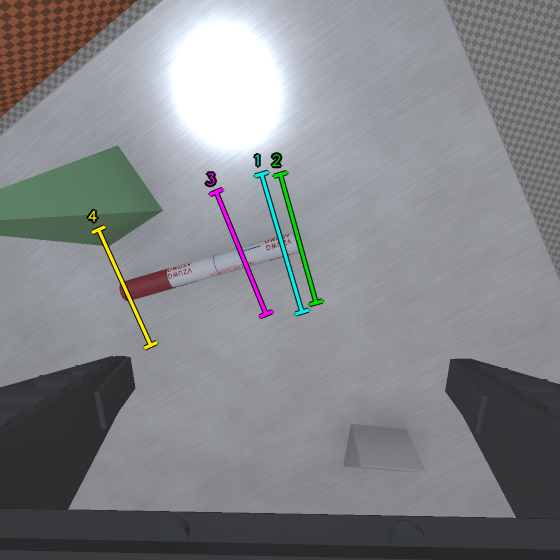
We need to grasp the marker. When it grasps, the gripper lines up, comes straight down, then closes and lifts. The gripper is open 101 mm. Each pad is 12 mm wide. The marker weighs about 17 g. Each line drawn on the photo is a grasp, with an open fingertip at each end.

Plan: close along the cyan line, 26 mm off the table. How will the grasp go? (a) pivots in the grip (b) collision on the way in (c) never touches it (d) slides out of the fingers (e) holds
c
